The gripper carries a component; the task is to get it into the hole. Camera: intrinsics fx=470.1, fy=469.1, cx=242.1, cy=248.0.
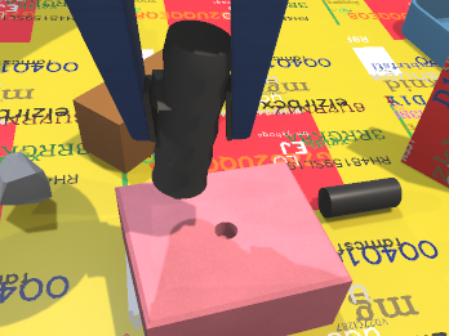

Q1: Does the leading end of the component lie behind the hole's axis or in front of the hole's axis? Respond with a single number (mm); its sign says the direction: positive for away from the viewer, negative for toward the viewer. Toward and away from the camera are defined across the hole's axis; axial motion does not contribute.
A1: 3.6
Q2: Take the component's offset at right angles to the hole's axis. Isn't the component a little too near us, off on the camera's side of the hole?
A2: No
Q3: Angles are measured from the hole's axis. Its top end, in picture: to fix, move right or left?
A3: left
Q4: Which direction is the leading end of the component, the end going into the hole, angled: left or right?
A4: left
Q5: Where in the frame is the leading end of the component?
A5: (177, 194)
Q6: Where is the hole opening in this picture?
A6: (226, 230)
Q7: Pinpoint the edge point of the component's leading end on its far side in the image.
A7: (177, 190)
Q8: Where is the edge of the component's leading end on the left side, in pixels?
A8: (170, 194)
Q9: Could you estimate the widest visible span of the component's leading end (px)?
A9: 13 px
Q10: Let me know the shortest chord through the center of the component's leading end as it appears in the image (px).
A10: 9 px
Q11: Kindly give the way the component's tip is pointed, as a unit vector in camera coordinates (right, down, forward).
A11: [-0.21, 0.61, 0.76]
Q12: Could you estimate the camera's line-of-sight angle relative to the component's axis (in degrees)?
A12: 44.8°
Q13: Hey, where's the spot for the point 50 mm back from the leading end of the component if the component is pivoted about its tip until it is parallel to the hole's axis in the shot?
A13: (173, 43)
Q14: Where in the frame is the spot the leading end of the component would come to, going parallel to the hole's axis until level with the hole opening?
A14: (177, 220)
